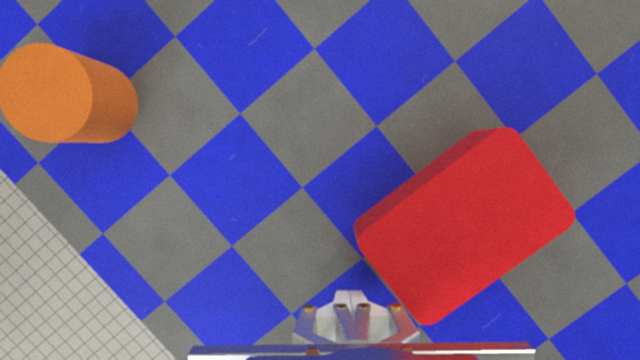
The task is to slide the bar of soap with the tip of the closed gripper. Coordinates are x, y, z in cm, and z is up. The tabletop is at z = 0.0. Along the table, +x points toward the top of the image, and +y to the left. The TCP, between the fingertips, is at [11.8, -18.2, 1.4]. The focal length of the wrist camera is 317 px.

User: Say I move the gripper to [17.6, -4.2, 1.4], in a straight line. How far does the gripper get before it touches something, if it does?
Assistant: All the way

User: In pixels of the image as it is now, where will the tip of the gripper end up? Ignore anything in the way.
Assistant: [84, 198]

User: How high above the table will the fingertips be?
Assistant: 1.4 cm
